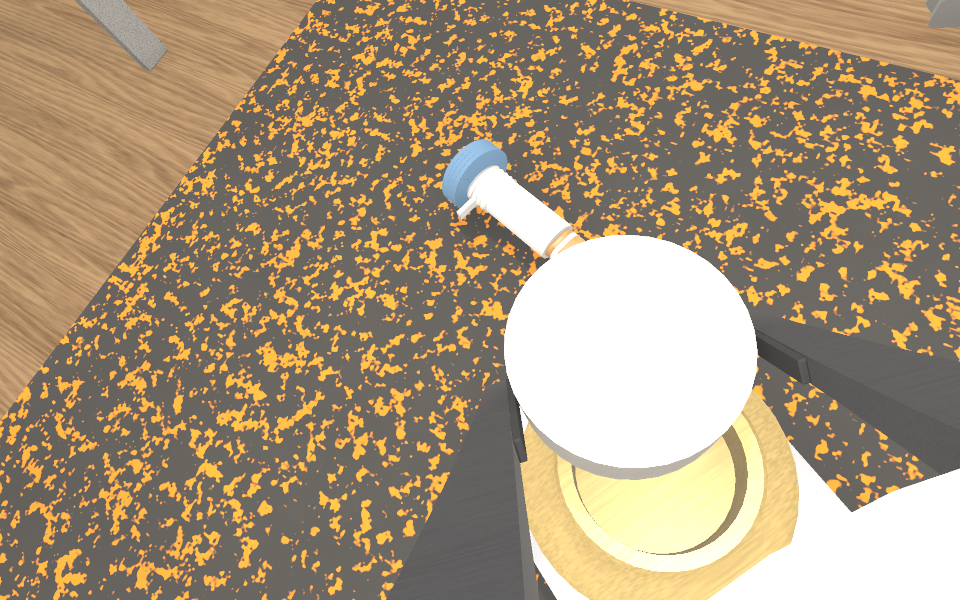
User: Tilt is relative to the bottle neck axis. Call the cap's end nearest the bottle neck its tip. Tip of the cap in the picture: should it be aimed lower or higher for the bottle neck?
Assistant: higher
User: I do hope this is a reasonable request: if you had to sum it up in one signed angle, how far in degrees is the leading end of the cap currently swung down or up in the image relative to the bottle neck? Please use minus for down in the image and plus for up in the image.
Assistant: -2°
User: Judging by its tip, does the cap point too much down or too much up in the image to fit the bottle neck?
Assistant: down
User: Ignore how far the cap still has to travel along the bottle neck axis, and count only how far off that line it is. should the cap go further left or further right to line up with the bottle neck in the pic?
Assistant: further right
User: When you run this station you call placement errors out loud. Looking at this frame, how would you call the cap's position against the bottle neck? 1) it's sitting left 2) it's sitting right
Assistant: 1
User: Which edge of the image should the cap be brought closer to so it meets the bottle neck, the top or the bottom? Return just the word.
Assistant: bottom
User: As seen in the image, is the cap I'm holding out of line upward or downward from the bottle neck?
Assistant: upward
